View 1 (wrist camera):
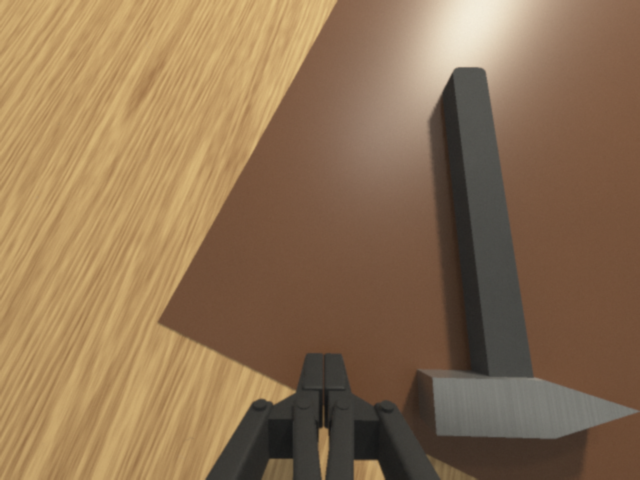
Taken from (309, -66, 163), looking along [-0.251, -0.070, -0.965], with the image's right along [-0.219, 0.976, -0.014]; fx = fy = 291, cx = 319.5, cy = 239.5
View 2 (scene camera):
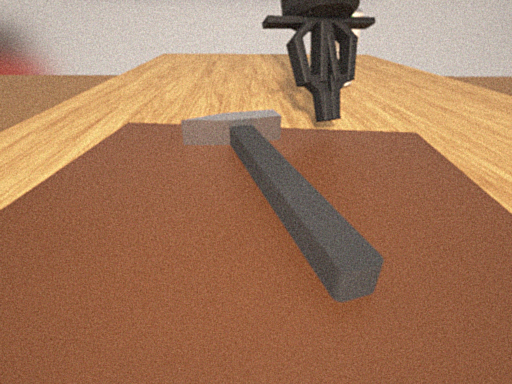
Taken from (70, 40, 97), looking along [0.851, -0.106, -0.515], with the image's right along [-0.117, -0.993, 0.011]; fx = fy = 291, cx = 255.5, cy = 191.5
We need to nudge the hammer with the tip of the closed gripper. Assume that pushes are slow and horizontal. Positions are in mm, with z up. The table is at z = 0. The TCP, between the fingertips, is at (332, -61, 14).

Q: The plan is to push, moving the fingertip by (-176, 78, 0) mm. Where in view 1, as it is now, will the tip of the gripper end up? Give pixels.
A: (512, 94)

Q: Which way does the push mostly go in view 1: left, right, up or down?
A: up

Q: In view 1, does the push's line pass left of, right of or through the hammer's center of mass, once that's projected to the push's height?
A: Left of it

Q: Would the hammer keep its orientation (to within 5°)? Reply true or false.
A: false

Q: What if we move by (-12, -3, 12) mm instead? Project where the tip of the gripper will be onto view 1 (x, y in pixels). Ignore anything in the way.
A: (322, 344)

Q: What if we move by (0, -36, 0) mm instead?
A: (251, 352)
